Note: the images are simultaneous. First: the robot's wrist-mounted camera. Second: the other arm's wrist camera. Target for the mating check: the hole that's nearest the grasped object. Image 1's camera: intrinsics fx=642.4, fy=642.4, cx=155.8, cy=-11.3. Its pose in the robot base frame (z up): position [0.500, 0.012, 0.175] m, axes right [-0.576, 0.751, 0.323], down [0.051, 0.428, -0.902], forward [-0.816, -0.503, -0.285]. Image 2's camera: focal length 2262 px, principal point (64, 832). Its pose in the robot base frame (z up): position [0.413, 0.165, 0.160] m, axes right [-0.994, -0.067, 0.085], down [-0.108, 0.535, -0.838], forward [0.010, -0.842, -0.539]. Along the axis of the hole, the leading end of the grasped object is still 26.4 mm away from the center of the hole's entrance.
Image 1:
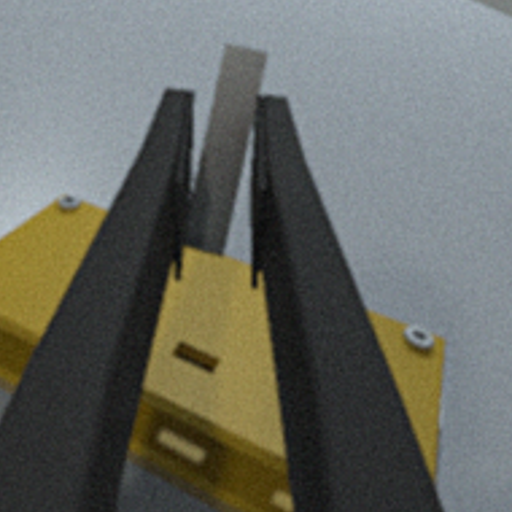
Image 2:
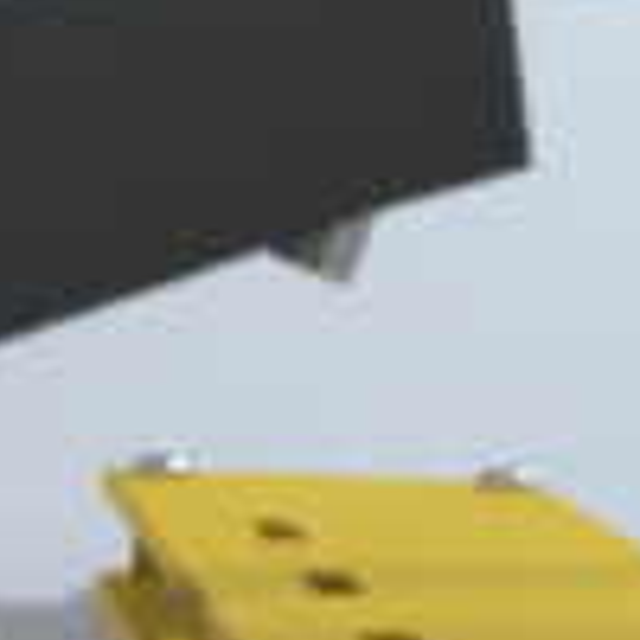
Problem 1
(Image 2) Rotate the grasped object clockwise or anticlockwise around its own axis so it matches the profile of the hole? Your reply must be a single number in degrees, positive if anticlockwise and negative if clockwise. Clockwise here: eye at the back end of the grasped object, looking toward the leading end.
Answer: -20

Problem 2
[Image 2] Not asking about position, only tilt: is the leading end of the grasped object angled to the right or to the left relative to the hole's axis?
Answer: left

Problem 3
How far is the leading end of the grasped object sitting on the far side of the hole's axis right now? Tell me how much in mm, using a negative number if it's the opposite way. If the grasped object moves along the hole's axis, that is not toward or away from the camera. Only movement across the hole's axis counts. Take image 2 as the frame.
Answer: -0.8
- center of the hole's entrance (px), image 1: (195, 357)
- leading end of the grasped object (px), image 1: (201, 249)
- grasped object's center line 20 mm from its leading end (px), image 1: (225, 144)
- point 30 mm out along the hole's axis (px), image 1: (214, 221)
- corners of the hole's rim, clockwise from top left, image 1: (179, 340), (221, 359), (212, 374), (170, 354)
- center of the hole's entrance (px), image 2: (332, 583)
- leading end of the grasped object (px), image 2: (307, 272)
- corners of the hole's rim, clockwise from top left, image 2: (295, 571), (346, 573), (371, 596), (317, 595)
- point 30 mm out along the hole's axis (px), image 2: (367, 232)
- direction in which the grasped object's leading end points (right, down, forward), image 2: [-0.34, 0.90, 0.27]
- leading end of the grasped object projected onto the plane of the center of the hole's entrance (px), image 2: (279, 581)
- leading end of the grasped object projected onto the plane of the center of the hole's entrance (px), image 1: (184, 371)
